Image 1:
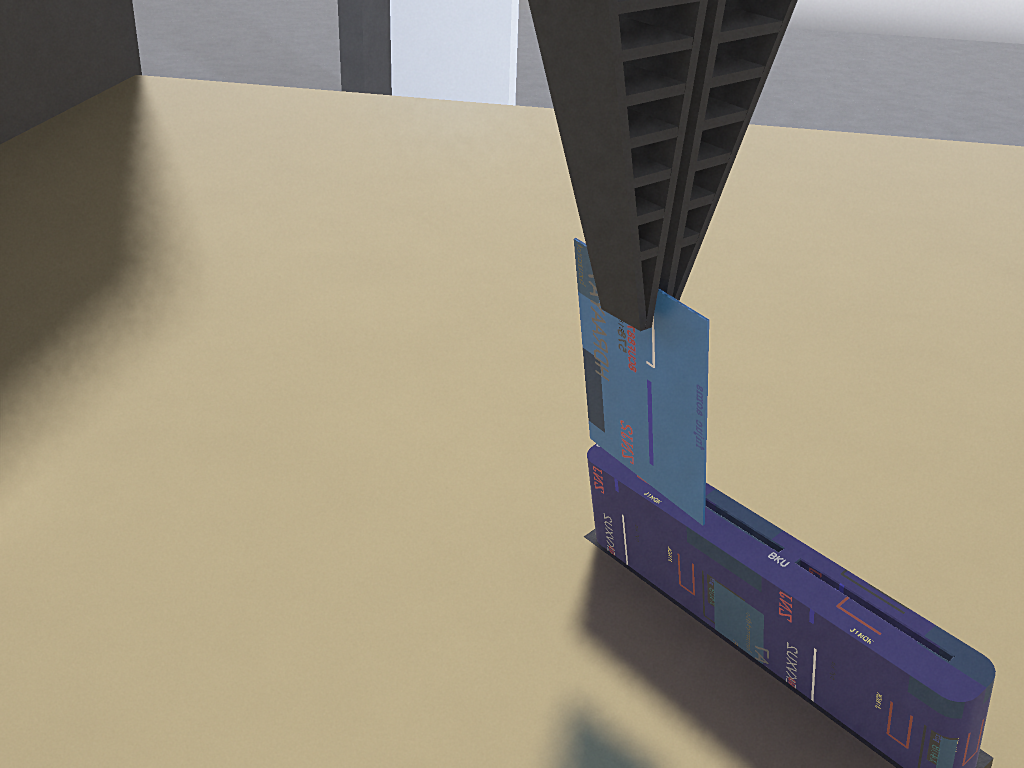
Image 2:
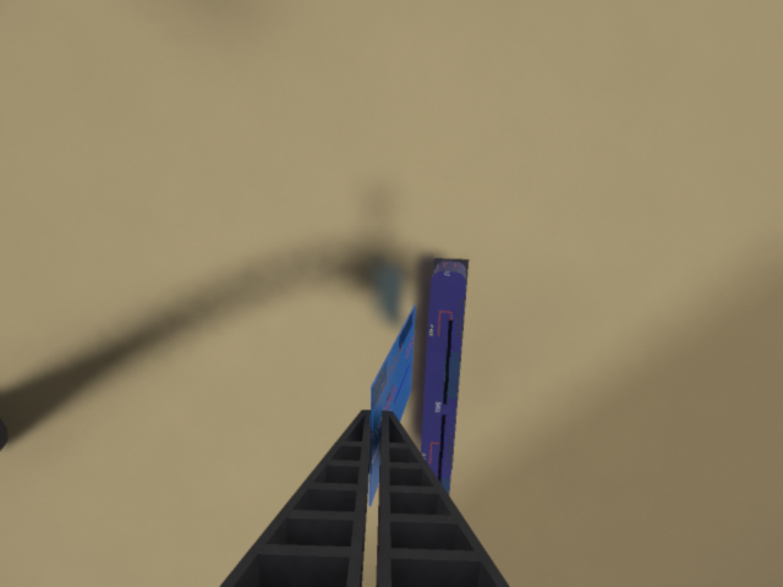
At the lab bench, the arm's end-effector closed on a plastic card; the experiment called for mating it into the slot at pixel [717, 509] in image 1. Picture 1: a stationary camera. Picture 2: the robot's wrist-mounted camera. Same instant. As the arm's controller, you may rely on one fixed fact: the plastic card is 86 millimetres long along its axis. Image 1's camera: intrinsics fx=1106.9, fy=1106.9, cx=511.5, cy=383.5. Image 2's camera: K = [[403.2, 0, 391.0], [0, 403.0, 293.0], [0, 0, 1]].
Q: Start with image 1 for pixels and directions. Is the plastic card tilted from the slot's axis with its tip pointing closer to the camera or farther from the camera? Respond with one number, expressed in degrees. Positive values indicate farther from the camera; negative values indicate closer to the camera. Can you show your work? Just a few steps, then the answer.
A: If it were straight, the plastic card would be seen about 48° from end-on
It's seen about 42° from end-on
Its rear end leans 48 - 42 = 6° closer to the camera, so its tip points farther from the camera
Answer: 6

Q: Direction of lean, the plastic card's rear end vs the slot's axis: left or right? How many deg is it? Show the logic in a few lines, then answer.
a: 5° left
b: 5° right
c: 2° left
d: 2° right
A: Tip at (644, 479)
50 mm back along its center line: (641, 370)
If it were straight, that would be at (636, 359)
The difference has a component of 4.9 px right
At about 3.29 px/mm, that's 4.9 / 3.29 = 1.5 mm
Its rear end leans asin(1.5 / 50) = 2° that way, so its tip points left
Answer: d

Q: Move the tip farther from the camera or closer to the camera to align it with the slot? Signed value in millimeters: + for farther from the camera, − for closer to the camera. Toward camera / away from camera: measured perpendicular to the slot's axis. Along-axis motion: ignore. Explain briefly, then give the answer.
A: Image 1: tip at (644, 479), slot at (717, 509)
Image 2: tip at (412, 349), slot at (447, 363)
Let g be the gap along the axis, d the offset away from image 1's camera, and s the offset to the right in image 1
s ≈ -23.9 mm
In image 1 it looks 9.8 mm out along the axis: 0.72 g + 0.69 d + 0.03 s = 9.8
In image 2 it looks -5.4 mm out along the axis: 0.38 g - 0.68 d + 0.63 s = -5.4
Solving: g = 18.4 mm, d = -3.9 mm
Answer: 3.9
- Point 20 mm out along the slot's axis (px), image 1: (716, 465)
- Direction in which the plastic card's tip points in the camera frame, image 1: [0.10, 0.72, 0.68]
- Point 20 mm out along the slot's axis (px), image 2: (446, 376)
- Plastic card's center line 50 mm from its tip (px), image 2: (392, 397)
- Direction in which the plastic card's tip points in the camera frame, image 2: [0.23, -0.31, 0.92]
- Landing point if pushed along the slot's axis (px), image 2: (416, 338)
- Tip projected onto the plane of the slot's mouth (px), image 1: (647, 519)
